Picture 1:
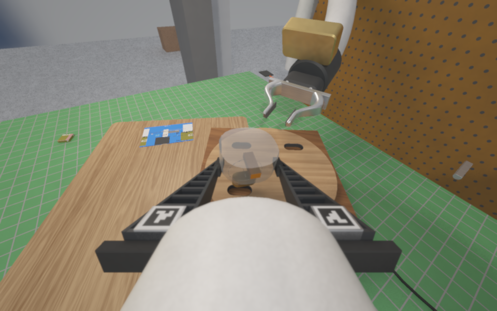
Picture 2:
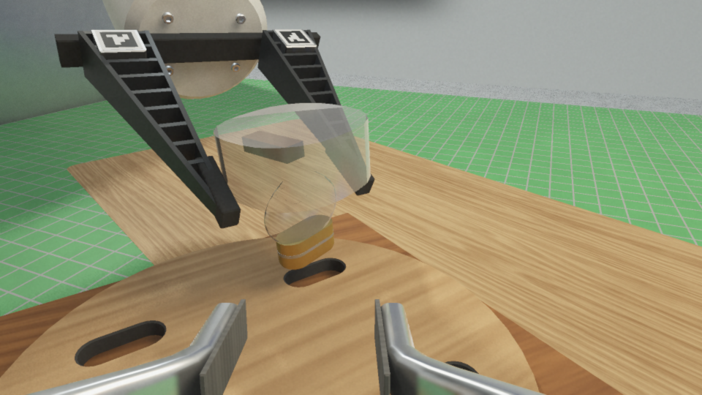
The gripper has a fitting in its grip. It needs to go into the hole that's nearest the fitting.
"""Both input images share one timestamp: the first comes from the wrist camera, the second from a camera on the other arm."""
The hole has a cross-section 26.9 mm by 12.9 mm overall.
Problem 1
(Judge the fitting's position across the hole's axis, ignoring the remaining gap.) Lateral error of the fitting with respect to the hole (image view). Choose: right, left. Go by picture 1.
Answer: Right

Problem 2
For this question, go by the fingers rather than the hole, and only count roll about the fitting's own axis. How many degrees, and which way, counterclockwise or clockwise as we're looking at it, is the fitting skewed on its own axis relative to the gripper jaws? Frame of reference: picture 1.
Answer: 16 degrees counterclockwise

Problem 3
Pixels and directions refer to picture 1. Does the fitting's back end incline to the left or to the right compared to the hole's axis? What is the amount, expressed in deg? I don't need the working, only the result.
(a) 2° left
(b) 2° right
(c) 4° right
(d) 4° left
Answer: c

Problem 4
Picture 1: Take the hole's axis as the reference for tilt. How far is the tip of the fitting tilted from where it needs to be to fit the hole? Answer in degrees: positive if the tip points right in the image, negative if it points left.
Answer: -4°

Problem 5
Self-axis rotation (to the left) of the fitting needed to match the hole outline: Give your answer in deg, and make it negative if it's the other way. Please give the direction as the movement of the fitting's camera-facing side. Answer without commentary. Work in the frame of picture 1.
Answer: +16

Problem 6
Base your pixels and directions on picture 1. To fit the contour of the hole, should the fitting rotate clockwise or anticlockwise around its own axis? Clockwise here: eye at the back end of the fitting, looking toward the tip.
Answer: Clockwise

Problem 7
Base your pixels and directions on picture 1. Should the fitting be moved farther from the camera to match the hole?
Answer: No

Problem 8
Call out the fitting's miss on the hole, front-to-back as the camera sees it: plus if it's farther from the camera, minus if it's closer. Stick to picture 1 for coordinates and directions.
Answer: +2 mm
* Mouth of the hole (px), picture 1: [239, 189]
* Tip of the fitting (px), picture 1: [243, 181]
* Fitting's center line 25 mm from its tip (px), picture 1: [245, 167]
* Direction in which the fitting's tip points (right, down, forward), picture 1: [-0.10, 0.69, 0.72]
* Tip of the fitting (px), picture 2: [307, 253]
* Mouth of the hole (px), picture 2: [315, 271]
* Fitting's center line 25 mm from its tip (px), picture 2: [300, 197]
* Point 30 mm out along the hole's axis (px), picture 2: [313, 207]
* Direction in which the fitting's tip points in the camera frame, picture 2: [0.06, 0.90, 0.44]
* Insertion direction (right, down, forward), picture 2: [0.00, 0.91, 0.41]
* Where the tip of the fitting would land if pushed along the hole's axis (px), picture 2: [308, 278]
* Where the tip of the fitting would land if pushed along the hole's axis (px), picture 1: [243, 188]

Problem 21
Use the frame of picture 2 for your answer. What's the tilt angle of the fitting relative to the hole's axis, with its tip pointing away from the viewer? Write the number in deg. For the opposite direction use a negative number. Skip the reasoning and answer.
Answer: +1

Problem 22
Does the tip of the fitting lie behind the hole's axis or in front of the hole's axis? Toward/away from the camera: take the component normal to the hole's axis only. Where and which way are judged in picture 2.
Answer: In front

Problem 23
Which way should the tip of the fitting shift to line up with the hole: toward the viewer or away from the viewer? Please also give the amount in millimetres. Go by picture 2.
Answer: 4 mm away
